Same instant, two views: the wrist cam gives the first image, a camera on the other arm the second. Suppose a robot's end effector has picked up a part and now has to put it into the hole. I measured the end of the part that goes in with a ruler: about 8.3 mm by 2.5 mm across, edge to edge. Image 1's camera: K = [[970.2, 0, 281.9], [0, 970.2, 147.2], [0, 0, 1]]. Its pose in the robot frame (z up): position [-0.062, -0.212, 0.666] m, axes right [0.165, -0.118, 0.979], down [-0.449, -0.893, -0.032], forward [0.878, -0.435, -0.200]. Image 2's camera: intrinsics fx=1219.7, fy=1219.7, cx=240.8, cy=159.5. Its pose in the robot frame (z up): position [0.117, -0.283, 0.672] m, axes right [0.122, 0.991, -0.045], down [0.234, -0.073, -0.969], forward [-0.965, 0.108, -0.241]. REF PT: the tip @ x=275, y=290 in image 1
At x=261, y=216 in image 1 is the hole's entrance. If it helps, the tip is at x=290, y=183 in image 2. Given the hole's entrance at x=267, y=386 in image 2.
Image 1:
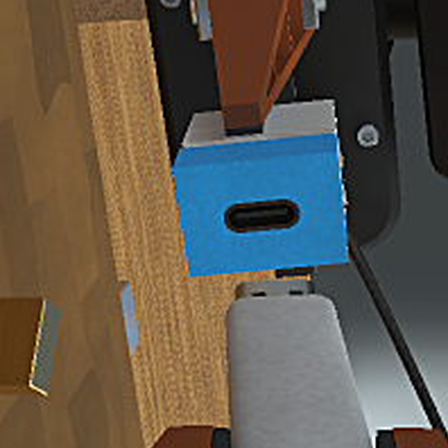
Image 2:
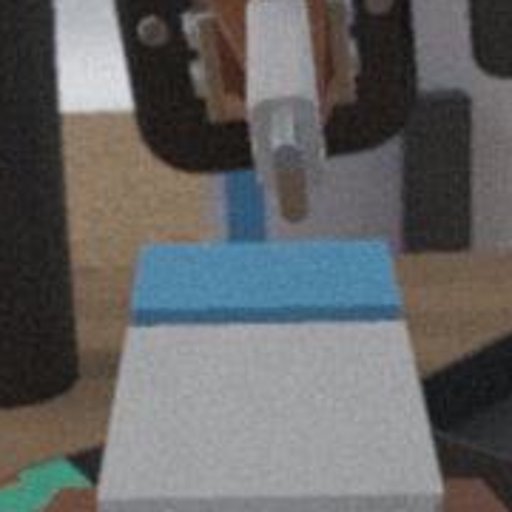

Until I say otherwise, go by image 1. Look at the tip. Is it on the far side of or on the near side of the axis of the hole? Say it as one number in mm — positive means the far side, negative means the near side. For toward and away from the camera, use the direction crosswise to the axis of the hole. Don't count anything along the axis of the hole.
-2.9

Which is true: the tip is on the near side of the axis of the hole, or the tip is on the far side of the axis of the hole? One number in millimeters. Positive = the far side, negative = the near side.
-2.9

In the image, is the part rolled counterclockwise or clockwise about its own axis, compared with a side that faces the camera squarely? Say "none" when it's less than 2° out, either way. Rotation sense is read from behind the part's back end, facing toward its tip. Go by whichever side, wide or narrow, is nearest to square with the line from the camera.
clockwise

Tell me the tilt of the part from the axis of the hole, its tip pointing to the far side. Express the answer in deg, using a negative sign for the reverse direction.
1

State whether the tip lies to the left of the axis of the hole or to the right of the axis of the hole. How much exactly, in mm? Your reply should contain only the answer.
right, 2.4 mm

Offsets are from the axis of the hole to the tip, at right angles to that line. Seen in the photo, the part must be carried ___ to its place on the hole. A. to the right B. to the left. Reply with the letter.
B

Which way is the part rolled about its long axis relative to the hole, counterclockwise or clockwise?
clockwise

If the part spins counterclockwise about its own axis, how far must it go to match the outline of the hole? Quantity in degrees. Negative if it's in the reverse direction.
6

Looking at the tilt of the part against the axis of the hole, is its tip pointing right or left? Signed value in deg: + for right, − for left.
-6
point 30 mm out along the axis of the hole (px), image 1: x=247, y=331
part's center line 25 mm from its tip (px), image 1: x=297, y=435
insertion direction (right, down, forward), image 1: [0.03, -0.31, 0.95]
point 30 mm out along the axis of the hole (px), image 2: x=263, y=197
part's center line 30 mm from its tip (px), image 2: x=280, y=43
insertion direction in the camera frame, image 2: [-0.01, 0.39, -0.92]
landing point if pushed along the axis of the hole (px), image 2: x=302, y=347
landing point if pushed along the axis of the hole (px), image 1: x=282, y=196

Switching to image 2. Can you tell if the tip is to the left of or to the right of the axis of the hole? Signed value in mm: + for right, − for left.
2.4

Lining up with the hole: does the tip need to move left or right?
left
